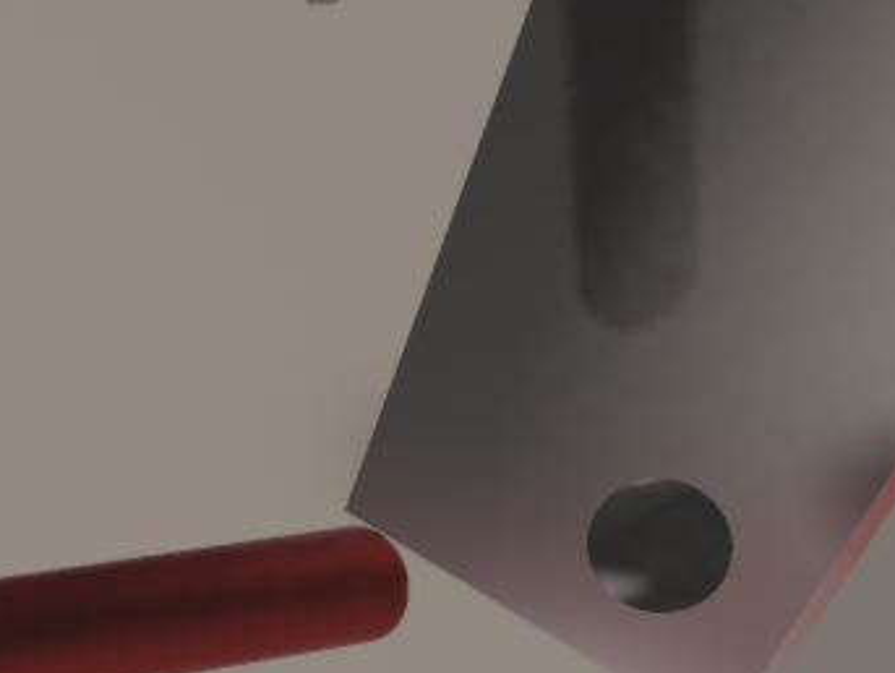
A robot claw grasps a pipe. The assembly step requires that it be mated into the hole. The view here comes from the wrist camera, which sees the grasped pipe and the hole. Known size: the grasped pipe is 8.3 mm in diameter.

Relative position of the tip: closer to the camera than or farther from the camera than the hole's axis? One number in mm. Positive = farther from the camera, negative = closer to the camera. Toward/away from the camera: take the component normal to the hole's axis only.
0
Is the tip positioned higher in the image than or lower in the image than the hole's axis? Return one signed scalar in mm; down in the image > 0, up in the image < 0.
-1
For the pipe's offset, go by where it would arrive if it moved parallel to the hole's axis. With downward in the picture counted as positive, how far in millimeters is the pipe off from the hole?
-1 mm
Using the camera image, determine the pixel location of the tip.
[357, 584]
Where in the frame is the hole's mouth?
[655, 546]
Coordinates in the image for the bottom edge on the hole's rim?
[672, 612]
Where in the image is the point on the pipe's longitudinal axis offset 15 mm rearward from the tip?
[176, 613]
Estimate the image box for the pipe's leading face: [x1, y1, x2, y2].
[310, 525, 408, 642]
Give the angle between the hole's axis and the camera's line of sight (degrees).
36.0
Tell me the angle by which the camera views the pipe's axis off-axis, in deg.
44.8
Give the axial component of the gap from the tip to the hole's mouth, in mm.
27
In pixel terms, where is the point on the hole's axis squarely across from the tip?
[364, 600]
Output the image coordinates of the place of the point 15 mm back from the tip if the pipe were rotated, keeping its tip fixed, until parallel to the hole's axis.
[174, 617]
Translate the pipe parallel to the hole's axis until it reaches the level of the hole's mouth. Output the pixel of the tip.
[647, 531]
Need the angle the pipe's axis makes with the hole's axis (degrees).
1.2
